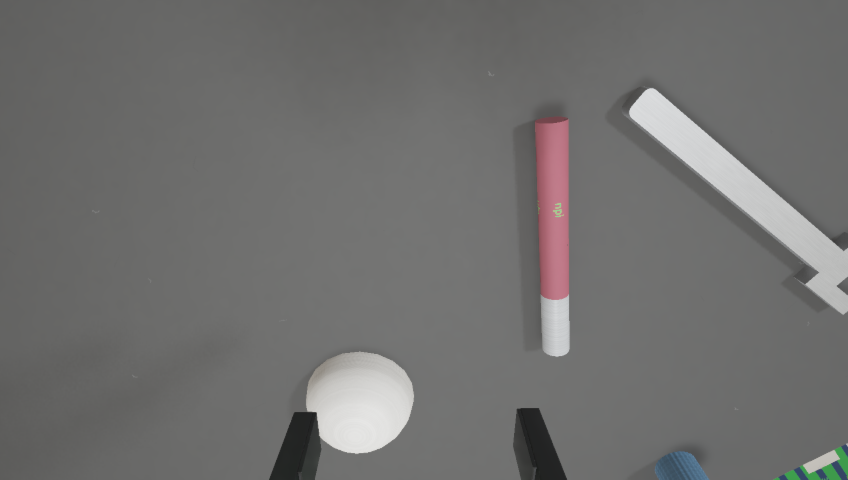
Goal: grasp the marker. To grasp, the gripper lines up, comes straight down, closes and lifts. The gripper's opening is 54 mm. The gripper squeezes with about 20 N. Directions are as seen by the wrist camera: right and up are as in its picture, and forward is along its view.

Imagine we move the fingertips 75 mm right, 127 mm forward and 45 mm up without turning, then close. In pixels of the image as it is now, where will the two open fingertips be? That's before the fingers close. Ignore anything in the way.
(508, 254) and (606, 253)

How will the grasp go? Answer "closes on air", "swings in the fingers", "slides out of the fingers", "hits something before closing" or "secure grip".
slides out of the fingers
